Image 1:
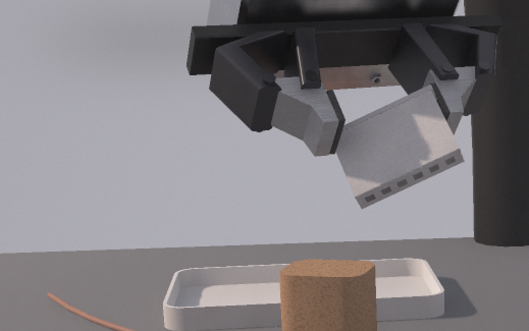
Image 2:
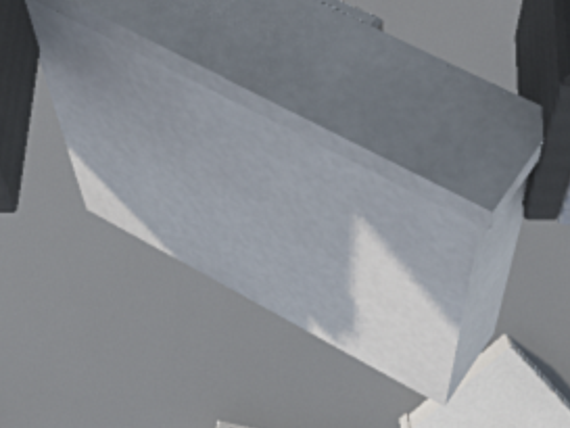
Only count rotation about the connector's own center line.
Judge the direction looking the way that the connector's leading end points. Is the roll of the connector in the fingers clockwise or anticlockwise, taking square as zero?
Clockwise
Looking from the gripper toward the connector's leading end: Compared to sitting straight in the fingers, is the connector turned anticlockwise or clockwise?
Clockwise
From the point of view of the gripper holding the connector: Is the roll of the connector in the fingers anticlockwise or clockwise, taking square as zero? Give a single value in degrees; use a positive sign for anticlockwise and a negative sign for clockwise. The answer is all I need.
-31
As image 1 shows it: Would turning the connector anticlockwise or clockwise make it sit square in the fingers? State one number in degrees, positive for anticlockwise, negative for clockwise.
-31
